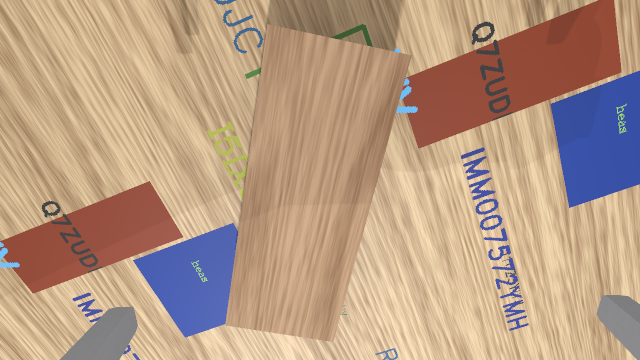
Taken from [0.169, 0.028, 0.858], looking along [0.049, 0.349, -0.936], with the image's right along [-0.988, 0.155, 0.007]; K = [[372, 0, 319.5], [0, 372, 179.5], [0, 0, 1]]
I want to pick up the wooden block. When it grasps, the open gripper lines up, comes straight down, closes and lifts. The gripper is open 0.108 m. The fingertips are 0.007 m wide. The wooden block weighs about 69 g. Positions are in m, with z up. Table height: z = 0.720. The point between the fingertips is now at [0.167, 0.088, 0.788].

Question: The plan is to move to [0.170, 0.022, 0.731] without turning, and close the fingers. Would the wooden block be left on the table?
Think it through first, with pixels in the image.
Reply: Open fingertips: [140, 25] and [482, 16]
Their height above the table: 0.011 m
Way in: clear.
The fingers overlap it by 0.015 m from their tips.
They meet a corner or a slope.
That's too steep for friction to hold.
Answer: Yes

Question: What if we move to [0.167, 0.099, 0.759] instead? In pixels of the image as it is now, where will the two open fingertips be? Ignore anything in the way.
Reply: [189, 281] and [530, 273]
